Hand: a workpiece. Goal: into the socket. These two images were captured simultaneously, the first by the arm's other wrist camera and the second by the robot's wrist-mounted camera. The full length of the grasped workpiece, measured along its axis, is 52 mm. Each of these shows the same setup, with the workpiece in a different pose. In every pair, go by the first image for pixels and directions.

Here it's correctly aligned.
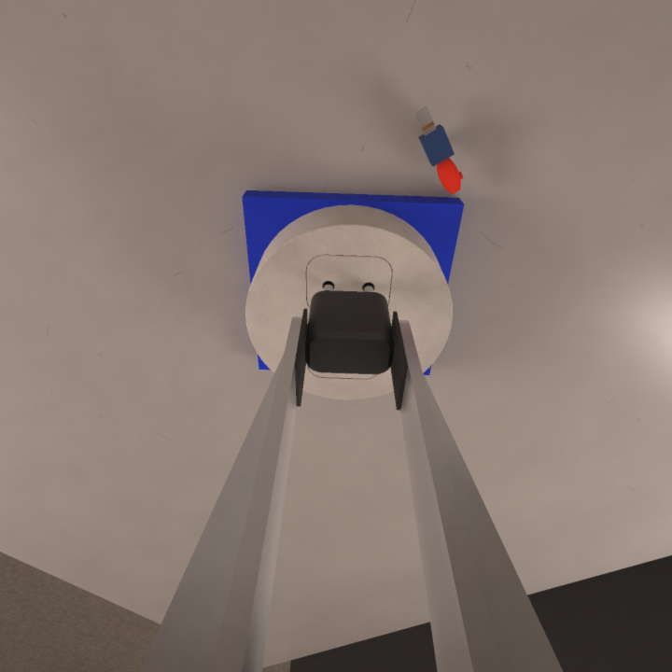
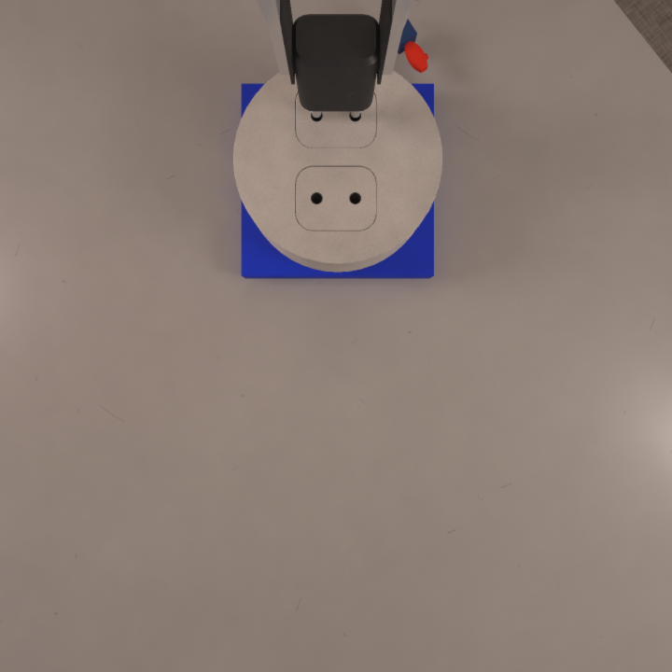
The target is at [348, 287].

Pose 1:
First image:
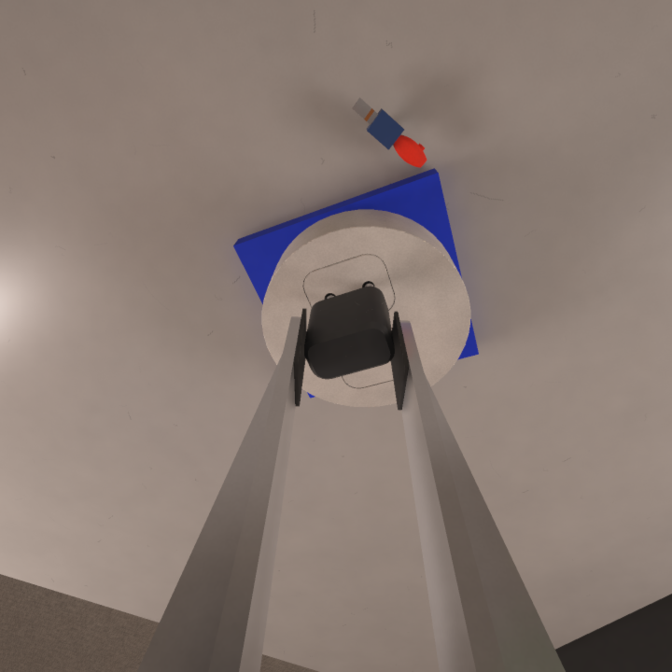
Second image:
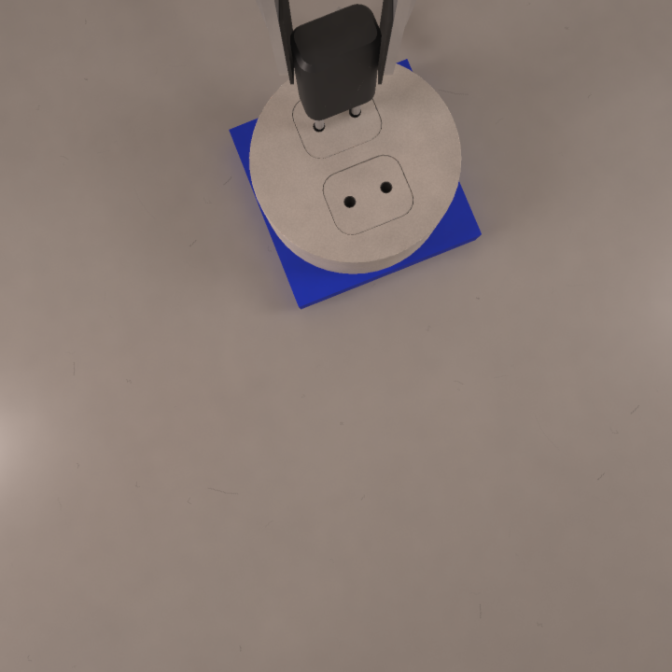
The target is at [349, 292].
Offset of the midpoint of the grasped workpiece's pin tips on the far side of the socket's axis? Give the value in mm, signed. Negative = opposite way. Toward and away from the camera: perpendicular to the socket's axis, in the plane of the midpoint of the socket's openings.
0.0
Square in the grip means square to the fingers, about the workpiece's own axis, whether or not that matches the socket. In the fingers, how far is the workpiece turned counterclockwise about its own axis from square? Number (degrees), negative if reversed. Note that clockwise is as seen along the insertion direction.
22
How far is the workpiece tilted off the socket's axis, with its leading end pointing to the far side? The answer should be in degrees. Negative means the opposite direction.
1
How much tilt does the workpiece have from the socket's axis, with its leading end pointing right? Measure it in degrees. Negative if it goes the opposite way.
0
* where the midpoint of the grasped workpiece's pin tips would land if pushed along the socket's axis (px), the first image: [350, 292]
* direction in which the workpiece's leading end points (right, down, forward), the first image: [0.04, -0.52, 0.86]
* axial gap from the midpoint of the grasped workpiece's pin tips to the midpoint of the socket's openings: 0.6 mm

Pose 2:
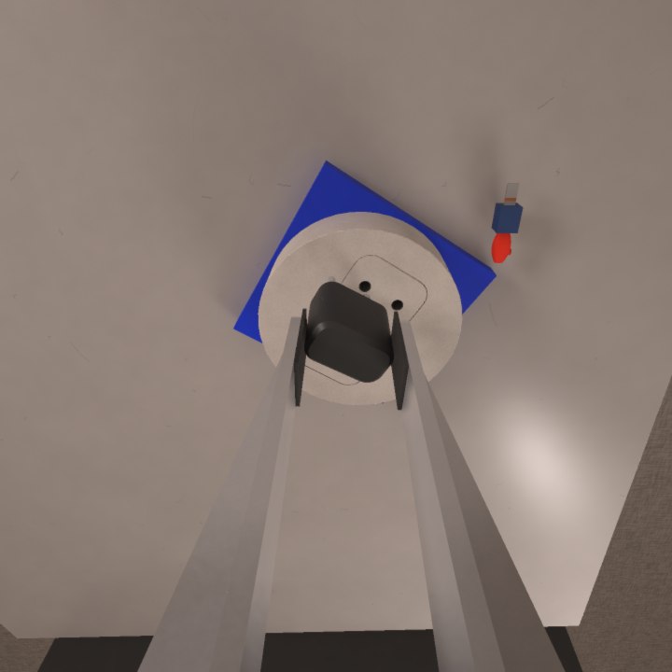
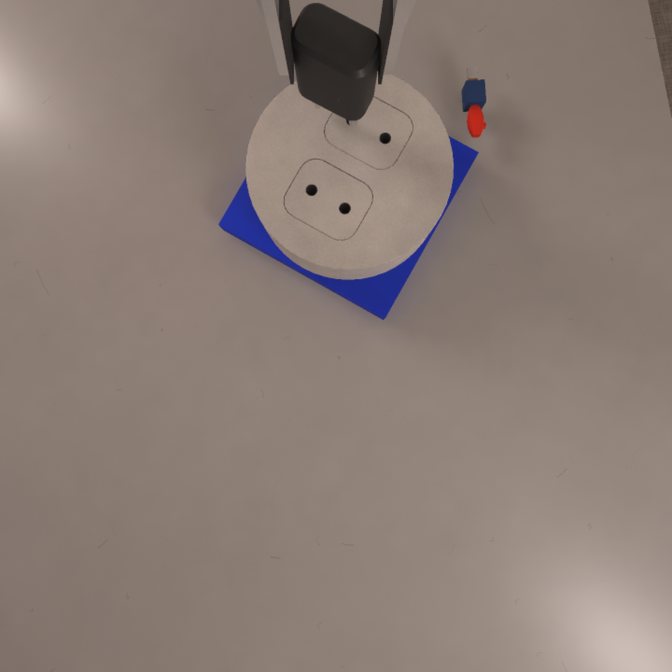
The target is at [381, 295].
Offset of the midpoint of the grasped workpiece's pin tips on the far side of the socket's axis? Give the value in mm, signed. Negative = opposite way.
-7.2
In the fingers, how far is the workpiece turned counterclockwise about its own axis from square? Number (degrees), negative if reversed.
-28
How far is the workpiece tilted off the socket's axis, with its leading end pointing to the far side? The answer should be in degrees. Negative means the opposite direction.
-3
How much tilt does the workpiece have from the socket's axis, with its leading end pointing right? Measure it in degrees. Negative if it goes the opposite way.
-1
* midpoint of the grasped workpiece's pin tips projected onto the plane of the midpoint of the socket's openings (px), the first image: [348, 284]
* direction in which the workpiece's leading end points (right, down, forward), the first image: [0.02, -0.57, 0.82]
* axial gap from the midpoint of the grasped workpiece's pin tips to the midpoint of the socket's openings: 4.5 mm

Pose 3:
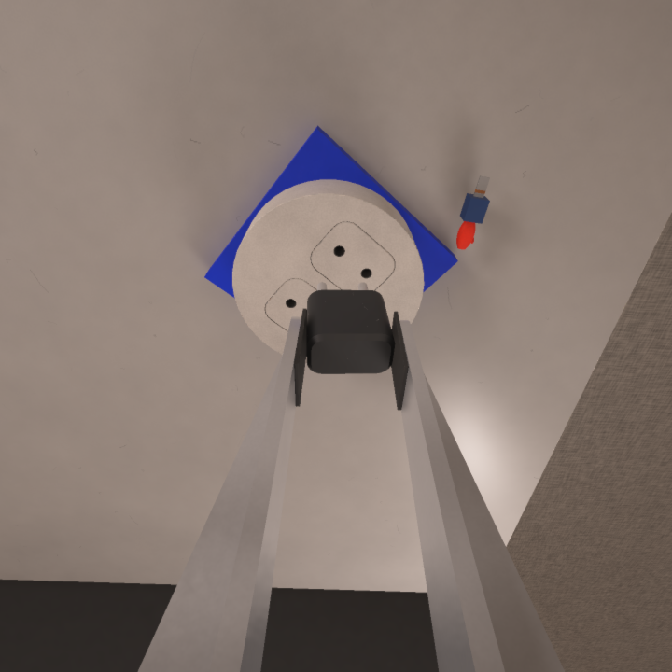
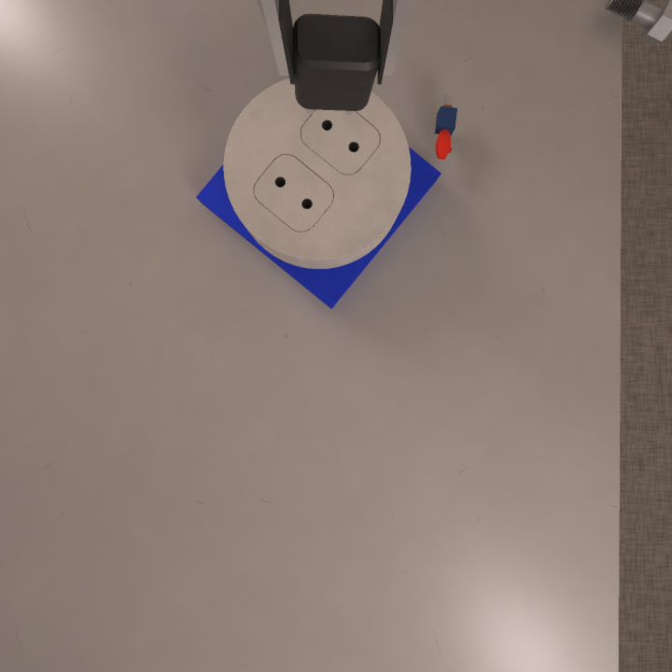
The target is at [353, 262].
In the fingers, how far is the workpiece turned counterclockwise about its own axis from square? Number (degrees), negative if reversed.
0
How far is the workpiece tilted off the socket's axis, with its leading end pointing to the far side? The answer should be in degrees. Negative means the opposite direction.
-3
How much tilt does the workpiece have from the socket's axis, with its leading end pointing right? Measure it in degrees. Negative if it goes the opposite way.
-3
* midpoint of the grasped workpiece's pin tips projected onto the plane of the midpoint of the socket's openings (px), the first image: [342, 262]
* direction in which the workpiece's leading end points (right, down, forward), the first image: [-0.05, -0.60, 0.80]
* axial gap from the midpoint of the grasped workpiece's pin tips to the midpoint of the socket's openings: 26.0 mm
